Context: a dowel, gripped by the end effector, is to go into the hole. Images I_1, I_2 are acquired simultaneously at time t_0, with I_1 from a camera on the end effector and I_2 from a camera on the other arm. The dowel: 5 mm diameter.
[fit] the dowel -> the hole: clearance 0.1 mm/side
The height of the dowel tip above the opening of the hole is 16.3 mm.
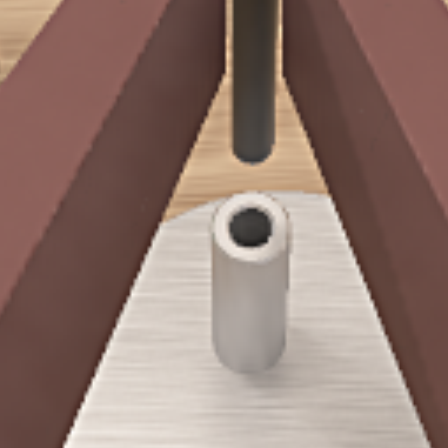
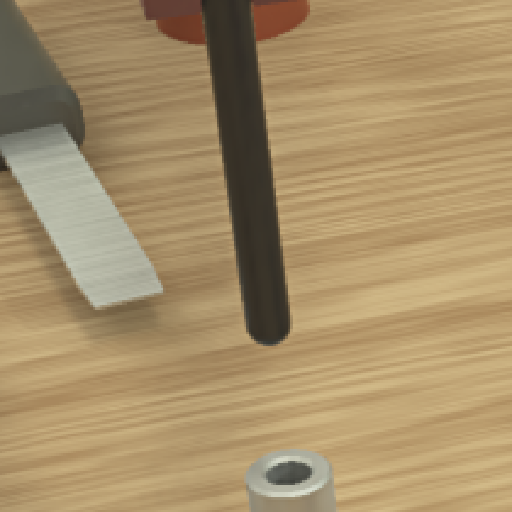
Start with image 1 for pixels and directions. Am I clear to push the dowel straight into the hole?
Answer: Yes. It's lined up and straight, so push it straight in.
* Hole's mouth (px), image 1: (250, 226)
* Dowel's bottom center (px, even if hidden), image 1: (252, 153)
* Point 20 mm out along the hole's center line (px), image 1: (252, 136)
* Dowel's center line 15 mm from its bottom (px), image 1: (253, 79)
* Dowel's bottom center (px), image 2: (271, 343)
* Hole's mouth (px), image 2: (288, 470)
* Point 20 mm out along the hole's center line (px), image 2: (267, 312)
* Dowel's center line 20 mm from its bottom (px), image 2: (248, 172)
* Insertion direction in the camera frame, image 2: [0.04, 0.79, 0.61]
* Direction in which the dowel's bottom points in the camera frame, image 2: [0.04, 0.79, 0.61]
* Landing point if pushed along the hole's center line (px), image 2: (288, 470)
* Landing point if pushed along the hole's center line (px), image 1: (251, 226)
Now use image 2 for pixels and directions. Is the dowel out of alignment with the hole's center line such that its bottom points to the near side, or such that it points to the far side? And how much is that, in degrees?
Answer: 0°
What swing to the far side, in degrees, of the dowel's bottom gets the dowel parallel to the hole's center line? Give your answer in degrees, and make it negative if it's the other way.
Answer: 0
